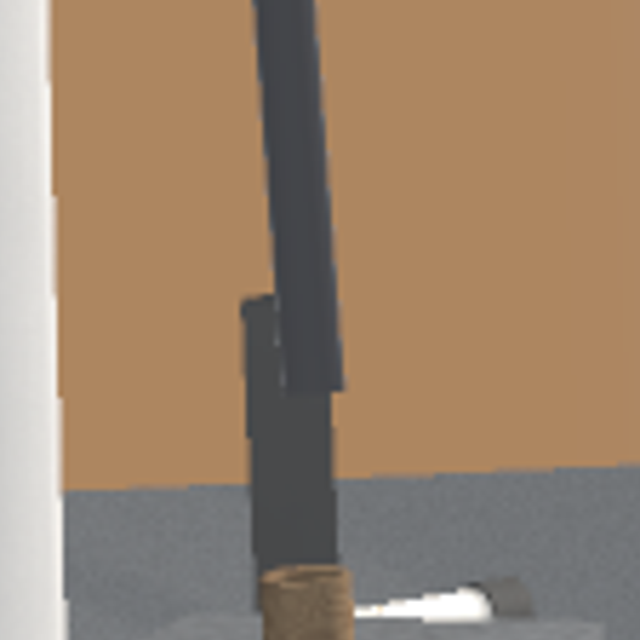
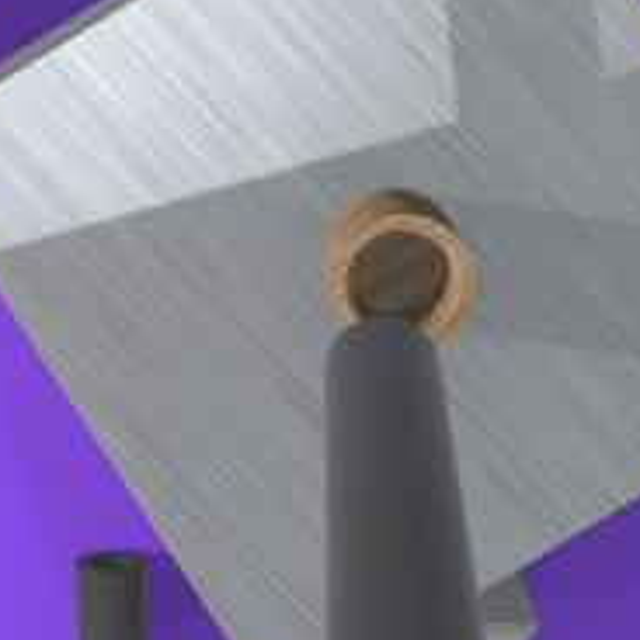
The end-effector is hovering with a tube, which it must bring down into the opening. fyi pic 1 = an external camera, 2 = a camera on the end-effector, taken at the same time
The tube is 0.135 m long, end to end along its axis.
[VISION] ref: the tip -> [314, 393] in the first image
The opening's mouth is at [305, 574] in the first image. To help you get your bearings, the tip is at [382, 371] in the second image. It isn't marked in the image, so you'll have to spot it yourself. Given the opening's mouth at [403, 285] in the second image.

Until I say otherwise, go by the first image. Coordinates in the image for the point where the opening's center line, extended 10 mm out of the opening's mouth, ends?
[303, 521]
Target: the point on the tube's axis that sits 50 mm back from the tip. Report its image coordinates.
[293, 125]
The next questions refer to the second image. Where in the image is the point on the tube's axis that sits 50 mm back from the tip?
[402, 611]
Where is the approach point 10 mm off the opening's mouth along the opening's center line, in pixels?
[411, 304]
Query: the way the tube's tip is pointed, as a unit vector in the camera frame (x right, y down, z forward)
[0.00, -0.24, 0.97]
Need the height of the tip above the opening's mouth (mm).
33.0 mm
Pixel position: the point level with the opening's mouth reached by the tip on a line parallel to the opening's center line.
[360, 299]
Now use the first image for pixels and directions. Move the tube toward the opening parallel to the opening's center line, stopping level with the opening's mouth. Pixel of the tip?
[322, 569]
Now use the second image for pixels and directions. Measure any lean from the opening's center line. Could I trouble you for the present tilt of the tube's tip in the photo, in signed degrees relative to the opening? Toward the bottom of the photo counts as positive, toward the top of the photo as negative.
-7°
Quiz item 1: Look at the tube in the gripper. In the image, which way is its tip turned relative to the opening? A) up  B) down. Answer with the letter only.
A
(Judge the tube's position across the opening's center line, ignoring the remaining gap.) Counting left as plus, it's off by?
5.0 mm
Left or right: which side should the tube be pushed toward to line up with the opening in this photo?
right
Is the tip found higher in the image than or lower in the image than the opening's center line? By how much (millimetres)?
lower, 1.7 mm
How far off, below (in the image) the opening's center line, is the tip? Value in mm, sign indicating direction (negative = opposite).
1.7
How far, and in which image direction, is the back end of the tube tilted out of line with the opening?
3° to the left
